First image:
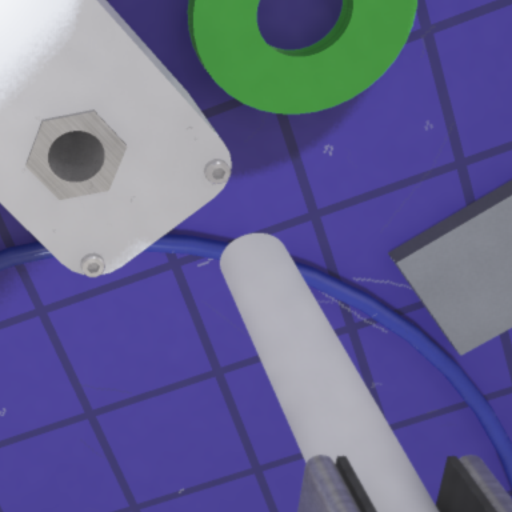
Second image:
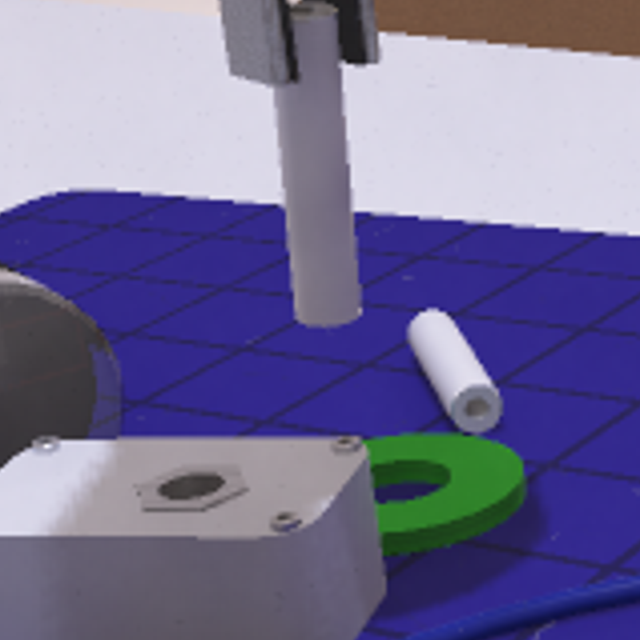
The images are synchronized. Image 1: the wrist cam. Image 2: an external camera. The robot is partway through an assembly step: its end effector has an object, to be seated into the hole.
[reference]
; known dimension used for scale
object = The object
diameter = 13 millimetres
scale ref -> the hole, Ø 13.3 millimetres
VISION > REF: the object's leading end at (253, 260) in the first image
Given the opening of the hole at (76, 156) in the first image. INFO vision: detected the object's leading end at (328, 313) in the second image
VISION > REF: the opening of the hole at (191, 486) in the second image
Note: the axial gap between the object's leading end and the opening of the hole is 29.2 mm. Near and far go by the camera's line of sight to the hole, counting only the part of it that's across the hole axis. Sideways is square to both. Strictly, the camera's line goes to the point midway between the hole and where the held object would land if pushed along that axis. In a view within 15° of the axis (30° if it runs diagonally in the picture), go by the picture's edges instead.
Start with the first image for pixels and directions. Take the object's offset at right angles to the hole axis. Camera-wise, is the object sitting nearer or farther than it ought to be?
farther
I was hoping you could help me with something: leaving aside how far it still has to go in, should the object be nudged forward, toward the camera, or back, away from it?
forward
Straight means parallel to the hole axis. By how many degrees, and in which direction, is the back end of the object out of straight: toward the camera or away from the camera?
5°, away from the camera
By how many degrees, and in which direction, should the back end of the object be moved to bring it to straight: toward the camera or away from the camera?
5°, toward the camera
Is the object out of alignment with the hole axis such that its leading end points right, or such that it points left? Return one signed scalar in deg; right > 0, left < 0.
2
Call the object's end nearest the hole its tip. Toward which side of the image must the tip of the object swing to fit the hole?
Left
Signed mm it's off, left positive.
-25.5 mm
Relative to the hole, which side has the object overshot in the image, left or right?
Right
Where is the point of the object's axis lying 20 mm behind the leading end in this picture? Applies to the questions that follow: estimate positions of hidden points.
(293, 339)
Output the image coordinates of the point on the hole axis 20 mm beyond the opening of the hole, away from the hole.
(88, 201)
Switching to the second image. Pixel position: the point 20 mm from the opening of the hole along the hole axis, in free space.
(175, 392)
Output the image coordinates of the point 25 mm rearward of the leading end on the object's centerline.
(317, 193)
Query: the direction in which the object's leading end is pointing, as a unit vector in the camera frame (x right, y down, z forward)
[0.05, 0.89, 0.46]
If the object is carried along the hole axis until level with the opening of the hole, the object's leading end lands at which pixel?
(348, 450)
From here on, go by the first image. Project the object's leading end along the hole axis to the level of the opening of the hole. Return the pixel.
(209, 185)
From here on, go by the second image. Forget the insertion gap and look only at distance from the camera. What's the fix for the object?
Move it toward the camera.
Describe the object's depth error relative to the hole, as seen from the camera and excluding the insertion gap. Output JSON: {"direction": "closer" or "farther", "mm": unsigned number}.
{"direction": "farther", "mm": 6.4}
